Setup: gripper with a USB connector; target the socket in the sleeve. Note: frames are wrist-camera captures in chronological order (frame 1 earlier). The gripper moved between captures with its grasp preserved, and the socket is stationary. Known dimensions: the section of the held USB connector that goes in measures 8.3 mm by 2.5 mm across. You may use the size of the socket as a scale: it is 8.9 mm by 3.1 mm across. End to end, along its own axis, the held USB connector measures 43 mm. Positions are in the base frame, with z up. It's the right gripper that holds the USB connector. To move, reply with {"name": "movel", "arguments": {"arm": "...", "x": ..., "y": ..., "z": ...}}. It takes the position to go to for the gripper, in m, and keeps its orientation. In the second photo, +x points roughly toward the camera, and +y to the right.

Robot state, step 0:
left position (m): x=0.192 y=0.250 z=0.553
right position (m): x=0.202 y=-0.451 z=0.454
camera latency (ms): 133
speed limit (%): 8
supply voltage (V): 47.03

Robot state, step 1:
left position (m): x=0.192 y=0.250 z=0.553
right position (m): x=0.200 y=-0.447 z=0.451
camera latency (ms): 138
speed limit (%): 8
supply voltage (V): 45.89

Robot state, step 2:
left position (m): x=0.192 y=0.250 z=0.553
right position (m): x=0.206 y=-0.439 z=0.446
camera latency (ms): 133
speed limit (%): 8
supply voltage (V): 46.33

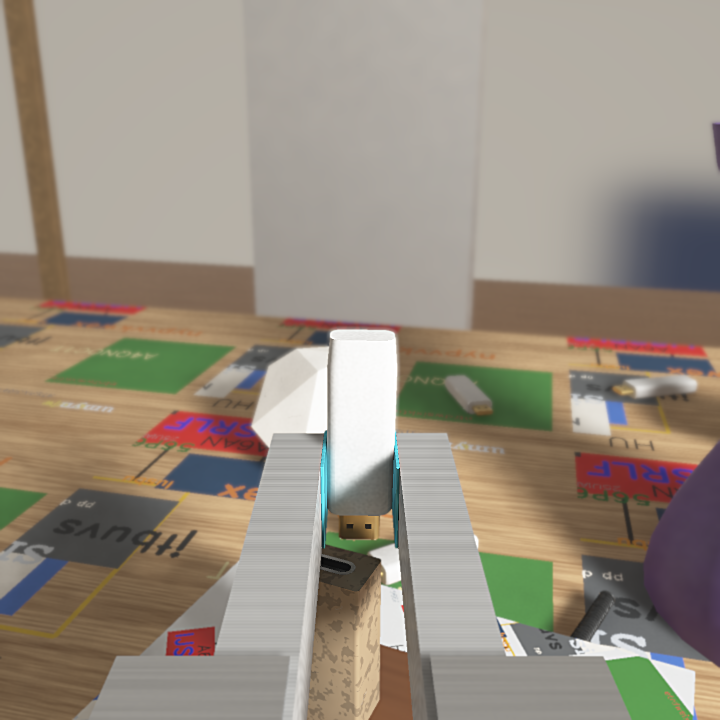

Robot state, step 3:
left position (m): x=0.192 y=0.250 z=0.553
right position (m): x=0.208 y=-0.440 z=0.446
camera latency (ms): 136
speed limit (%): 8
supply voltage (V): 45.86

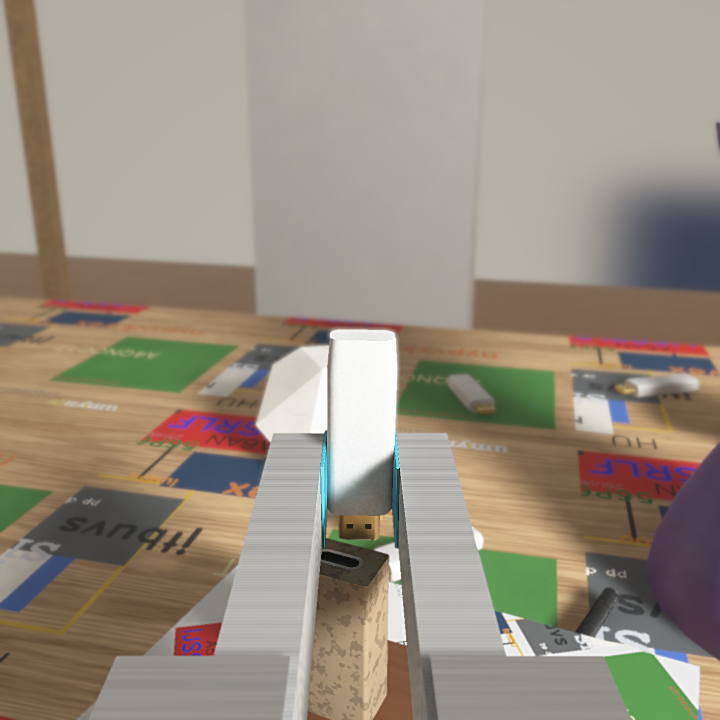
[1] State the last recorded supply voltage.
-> 45.86 V
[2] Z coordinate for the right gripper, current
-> 0.446 m
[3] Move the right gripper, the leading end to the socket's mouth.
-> {"name": "movel", "arguments": {"arm": "right", "x": 0.212, "y": -0.444, "z": 0.443}}
